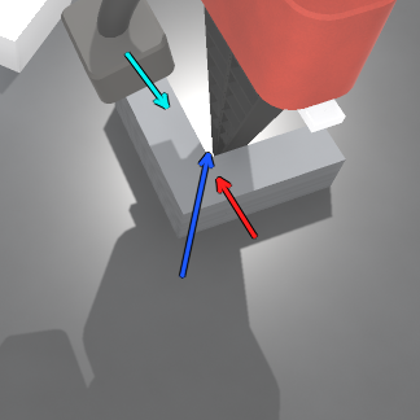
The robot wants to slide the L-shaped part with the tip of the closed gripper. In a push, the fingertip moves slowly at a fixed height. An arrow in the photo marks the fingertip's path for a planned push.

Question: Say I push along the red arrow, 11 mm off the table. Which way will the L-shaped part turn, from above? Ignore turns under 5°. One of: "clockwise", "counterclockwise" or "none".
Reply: none
